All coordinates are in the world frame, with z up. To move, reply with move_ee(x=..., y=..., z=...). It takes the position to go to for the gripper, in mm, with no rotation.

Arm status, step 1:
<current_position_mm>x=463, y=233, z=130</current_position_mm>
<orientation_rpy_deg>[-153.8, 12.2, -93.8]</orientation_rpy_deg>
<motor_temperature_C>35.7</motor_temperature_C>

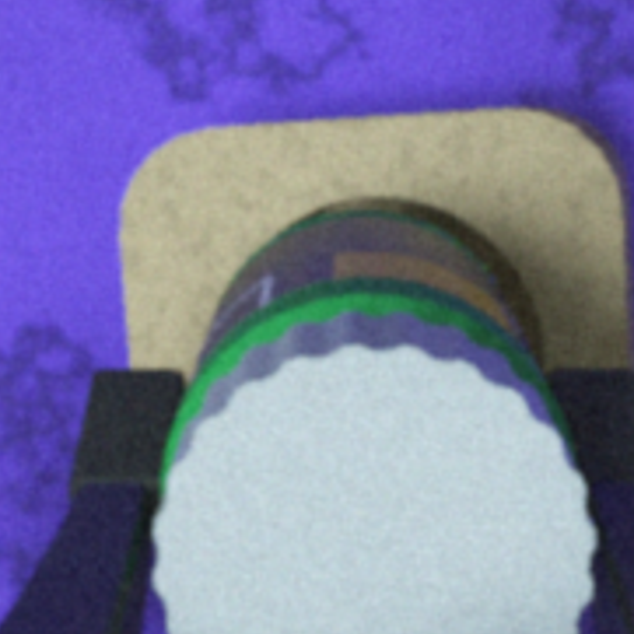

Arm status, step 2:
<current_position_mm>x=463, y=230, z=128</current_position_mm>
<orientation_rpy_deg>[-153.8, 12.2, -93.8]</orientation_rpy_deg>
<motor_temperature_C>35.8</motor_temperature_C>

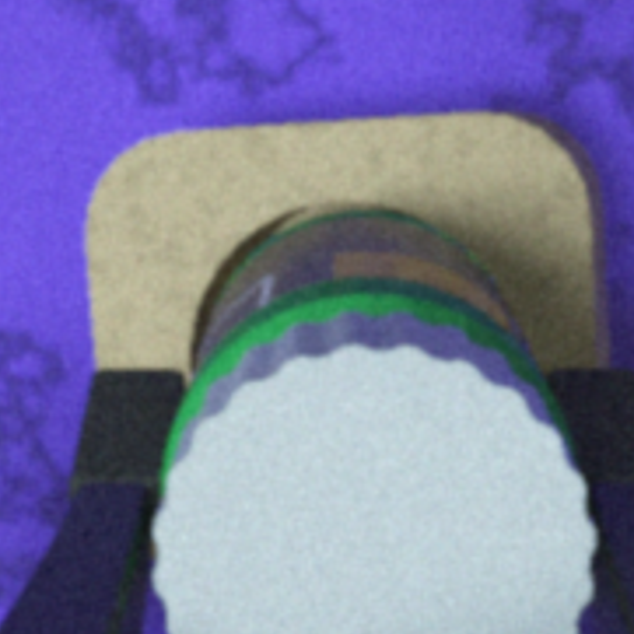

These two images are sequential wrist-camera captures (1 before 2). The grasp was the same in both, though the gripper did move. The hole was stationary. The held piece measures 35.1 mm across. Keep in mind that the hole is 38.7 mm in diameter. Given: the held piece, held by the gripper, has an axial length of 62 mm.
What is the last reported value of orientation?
[-153.8, 12.2, -93.8]
